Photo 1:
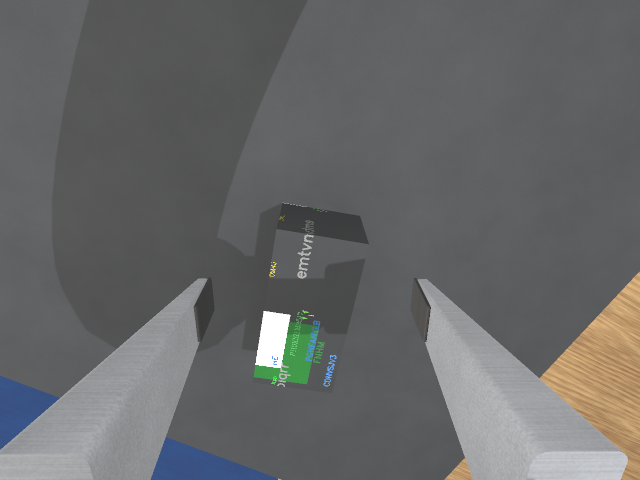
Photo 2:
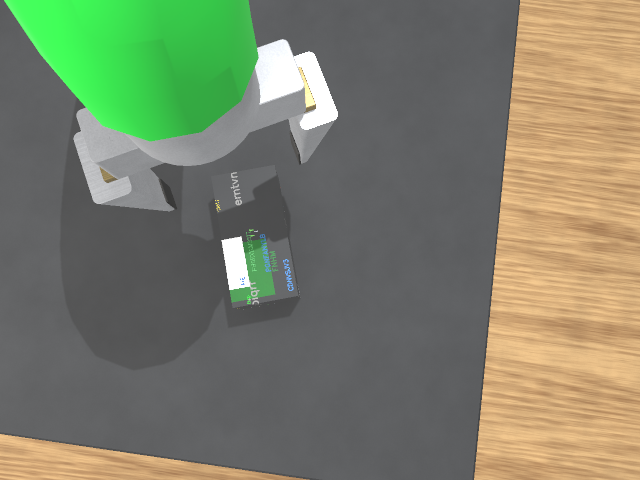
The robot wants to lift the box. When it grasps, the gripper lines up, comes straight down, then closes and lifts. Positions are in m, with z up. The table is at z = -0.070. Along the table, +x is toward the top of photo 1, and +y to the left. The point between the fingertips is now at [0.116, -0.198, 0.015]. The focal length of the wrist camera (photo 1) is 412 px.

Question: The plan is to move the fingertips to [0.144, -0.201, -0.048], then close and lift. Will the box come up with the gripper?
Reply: No

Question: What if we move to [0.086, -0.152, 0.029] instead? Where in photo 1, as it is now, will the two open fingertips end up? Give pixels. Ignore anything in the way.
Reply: [112, 366] and [313, 366]

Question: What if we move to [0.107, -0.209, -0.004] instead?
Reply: [245, 291] and [423, 291]

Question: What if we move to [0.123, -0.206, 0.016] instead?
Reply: [230, 281] and [431, 281]

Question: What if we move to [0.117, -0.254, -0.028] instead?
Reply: [330, 253] and [493, 254]
